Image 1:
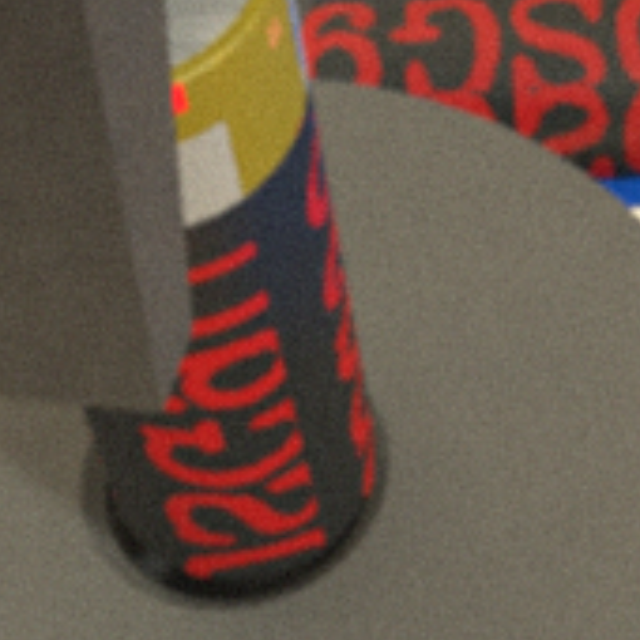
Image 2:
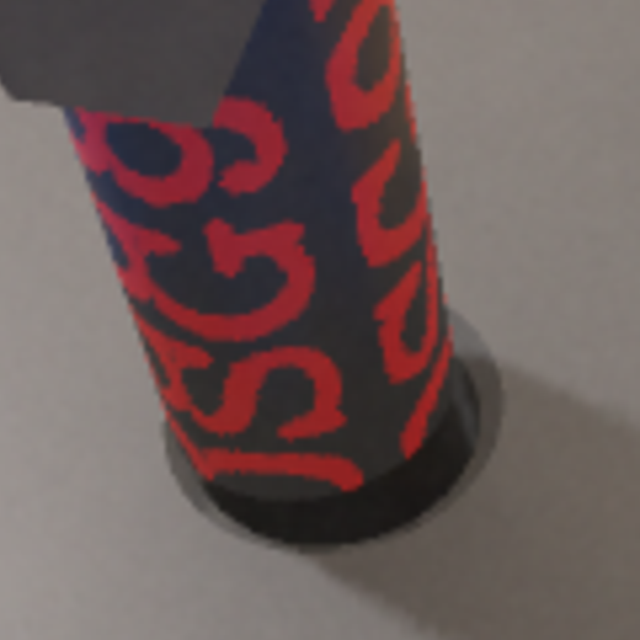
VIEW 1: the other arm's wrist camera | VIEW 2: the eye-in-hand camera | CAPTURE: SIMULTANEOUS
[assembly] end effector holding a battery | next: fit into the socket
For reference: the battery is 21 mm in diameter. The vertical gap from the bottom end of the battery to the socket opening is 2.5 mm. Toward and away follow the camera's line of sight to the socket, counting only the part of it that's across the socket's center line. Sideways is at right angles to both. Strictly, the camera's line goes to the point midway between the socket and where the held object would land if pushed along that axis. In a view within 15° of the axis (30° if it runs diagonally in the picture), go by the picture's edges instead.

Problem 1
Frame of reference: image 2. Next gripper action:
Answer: Swing the battery's rear end 2° right and 5° closer to the camera, pivoting on its tip. Move the battery 1 mm right and 1 mm closer to the camera. Then guide it straight in.

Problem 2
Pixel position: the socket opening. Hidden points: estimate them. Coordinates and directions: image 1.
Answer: x=235, y=470

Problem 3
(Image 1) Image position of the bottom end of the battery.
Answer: x=244, y=458

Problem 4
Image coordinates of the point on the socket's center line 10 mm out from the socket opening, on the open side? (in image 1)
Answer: x=213, y=406

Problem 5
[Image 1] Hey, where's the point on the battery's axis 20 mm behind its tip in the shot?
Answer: x=211, y=341

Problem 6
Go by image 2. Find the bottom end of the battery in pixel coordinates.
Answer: x=309, y=389

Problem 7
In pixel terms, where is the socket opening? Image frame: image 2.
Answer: x=329, y=411

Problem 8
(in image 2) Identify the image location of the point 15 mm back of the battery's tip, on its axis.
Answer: x=273, y=243

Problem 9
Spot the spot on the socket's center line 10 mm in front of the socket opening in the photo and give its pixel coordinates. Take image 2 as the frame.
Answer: x=314, y=326

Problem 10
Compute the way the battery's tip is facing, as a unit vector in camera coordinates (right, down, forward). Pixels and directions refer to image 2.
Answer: [0.30, 0.54, 0.78]

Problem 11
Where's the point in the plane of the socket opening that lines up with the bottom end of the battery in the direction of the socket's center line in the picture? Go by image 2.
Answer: x=313, y=409

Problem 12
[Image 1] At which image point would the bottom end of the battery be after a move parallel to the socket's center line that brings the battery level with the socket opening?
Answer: x=249, y=474
